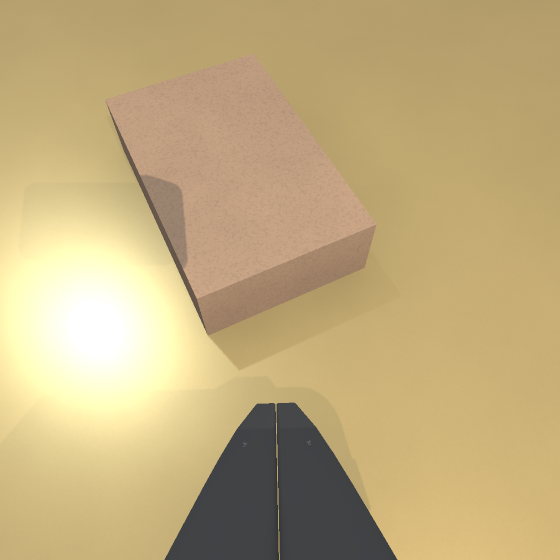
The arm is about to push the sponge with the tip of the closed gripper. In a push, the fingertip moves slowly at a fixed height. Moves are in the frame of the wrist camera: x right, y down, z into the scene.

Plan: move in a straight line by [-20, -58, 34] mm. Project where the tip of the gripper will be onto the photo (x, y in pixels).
[216, 213]

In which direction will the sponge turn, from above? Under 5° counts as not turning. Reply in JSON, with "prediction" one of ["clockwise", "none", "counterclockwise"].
{"prediction": "clockwise"}

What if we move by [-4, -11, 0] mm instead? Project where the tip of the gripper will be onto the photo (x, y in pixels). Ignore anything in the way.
[260, 373]

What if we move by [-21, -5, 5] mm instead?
[199, 393]
